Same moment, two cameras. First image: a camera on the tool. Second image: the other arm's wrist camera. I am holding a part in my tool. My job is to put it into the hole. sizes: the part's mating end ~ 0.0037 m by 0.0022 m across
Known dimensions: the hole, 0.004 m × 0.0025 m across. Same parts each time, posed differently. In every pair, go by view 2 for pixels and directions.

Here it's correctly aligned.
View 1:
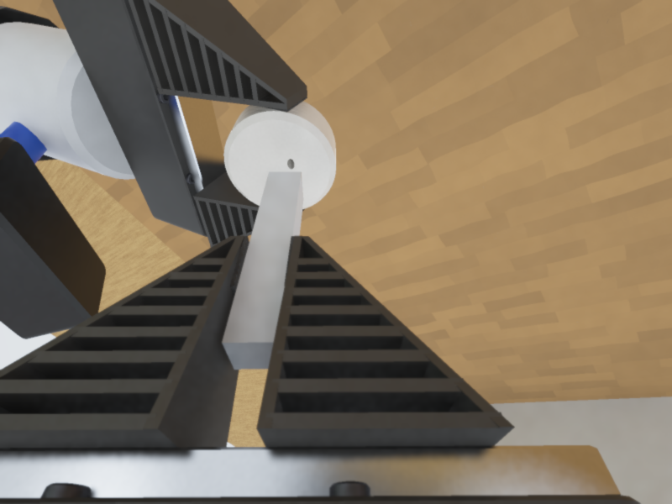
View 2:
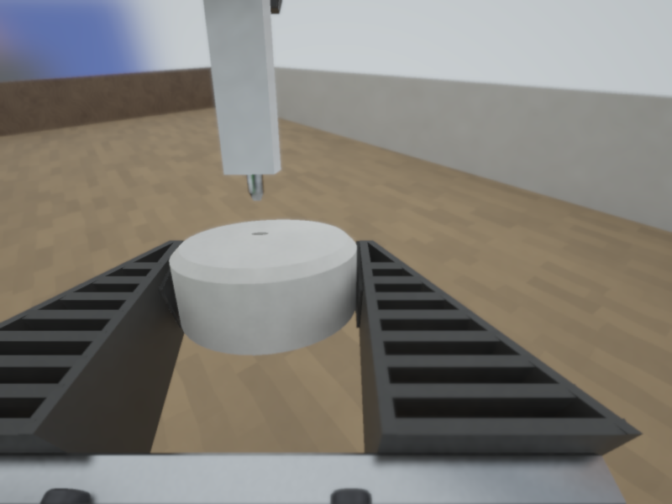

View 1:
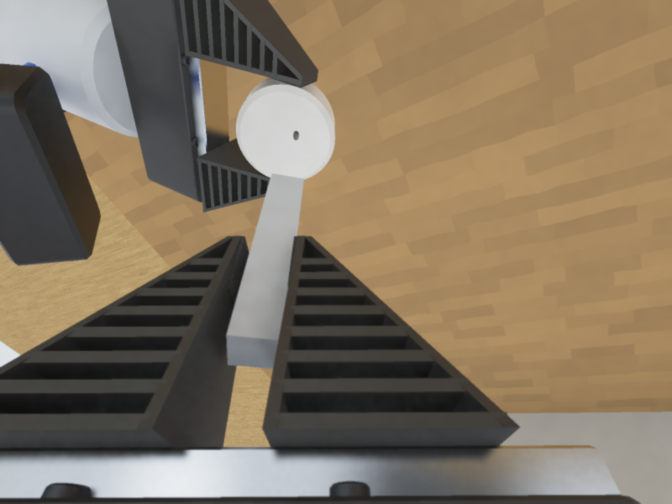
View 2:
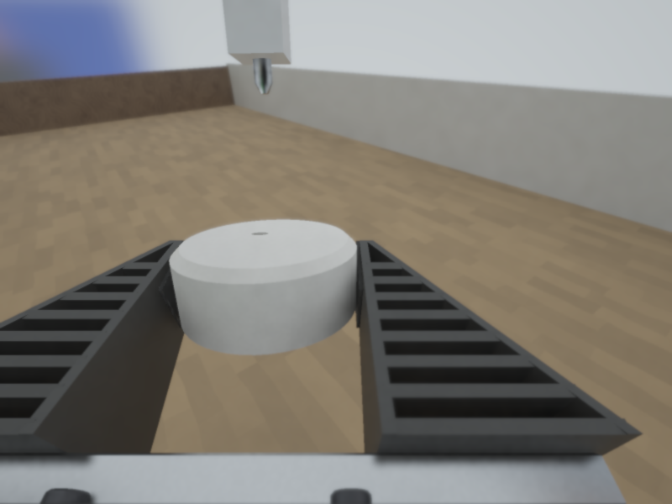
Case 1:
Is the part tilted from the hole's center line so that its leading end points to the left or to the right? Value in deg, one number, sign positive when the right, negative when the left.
0
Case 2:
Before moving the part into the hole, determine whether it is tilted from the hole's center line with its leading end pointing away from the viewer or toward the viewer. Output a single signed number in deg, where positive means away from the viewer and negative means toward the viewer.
0
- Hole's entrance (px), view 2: (260, 233)
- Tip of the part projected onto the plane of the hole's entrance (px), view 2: (275, 233)
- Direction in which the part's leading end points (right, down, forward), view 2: [0.01, 0.95, 0.33]

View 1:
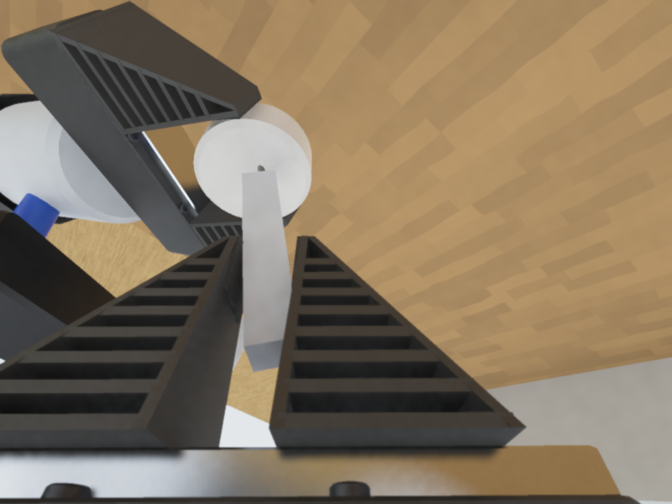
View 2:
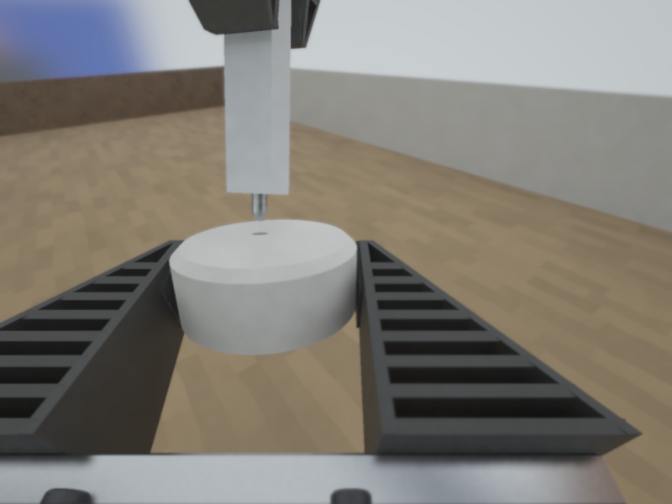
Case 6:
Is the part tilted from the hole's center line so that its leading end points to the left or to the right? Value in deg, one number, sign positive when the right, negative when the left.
-5
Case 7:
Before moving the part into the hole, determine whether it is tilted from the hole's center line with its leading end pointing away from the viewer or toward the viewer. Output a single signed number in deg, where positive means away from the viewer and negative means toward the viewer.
-8
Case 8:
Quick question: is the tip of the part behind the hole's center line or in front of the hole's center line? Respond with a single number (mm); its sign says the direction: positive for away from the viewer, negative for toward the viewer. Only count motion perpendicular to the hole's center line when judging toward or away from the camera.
0.0
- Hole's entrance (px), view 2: (260, 233)
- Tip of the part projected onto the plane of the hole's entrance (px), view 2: (260, 233)
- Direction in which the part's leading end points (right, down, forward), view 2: [-0.04, 0.98, 0.17]

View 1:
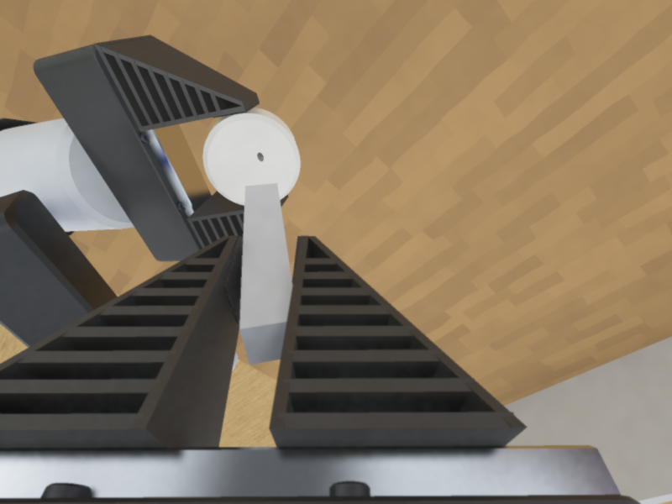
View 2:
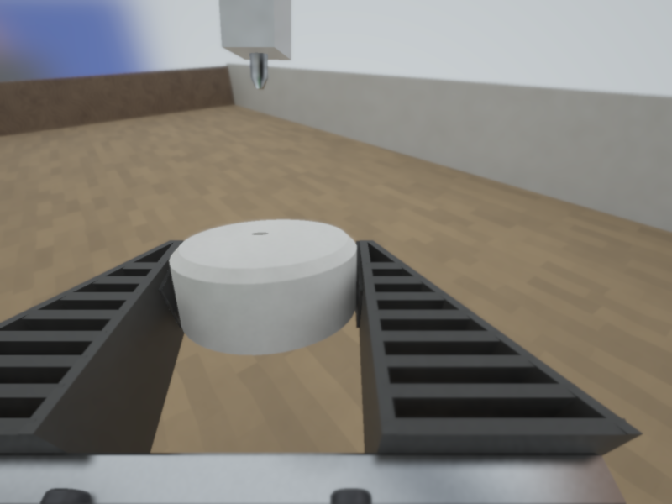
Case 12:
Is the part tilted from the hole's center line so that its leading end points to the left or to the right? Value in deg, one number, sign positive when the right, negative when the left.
-3
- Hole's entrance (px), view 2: (260, 233)
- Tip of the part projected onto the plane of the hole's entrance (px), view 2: (271, 233)
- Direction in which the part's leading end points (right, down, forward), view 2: [-0.04, 0.95, 0.32]

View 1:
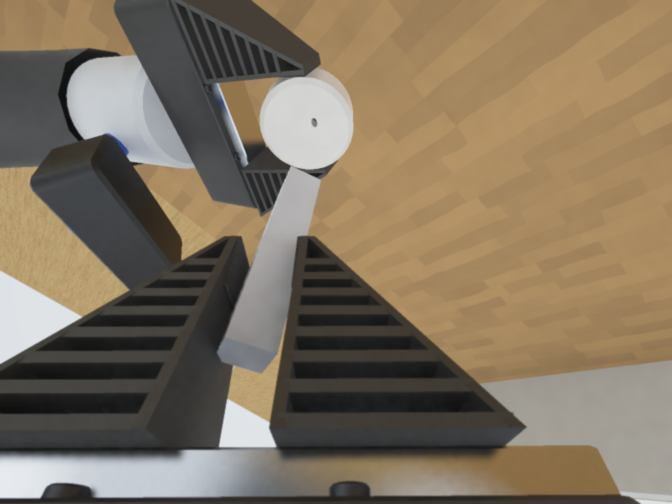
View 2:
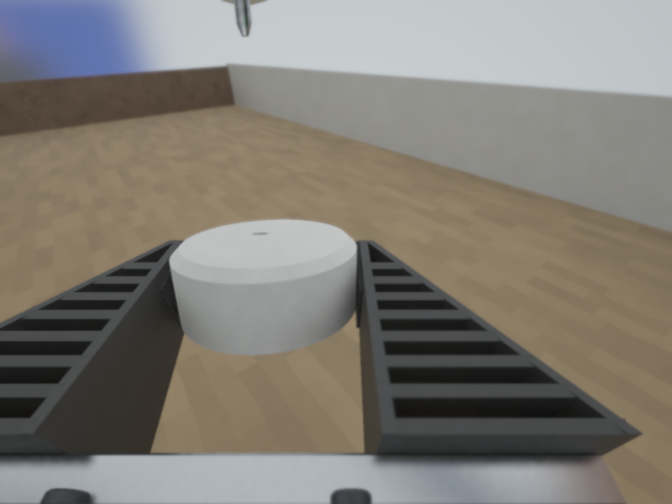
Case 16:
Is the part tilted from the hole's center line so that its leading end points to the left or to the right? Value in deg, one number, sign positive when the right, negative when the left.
1
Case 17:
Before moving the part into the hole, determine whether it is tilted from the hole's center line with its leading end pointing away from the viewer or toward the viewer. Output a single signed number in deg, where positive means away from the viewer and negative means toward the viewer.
4
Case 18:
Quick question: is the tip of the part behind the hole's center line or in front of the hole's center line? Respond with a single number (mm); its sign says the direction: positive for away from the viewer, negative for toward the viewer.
-1.2
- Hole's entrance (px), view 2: (260, 233)
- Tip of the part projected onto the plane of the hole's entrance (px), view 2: (262, 234)
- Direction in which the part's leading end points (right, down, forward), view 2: [0.02, 0.92, 0.40]

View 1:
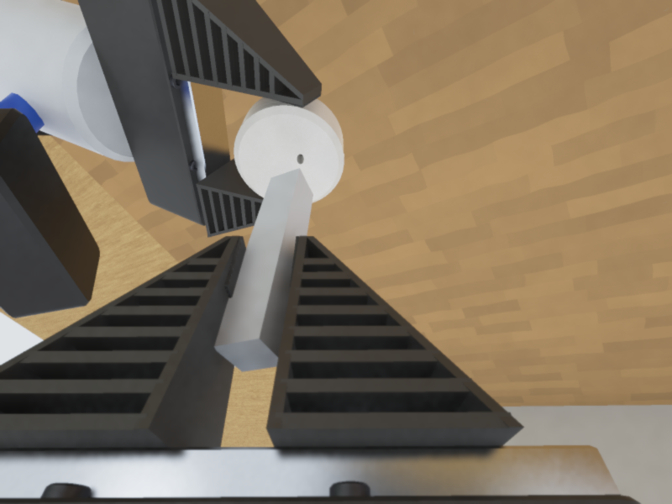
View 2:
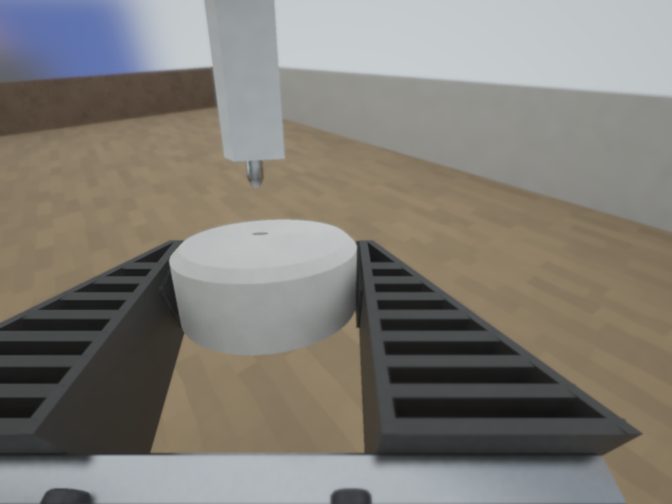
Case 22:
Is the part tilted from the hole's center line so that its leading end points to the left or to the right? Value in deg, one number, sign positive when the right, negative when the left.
0
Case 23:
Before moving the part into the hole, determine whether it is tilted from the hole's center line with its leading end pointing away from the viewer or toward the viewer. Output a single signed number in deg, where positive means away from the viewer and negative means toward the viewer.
3
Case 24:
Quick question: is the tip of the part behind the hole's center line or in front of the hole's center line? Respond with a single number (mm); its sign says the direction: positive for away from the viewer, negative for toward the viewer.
-1.0
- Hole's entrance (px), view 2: (260, 233)
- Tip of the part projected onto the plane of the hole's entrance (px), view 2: (260, 234)
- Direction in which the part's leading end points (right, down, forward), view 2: [0.01, 0.93, 0.37]
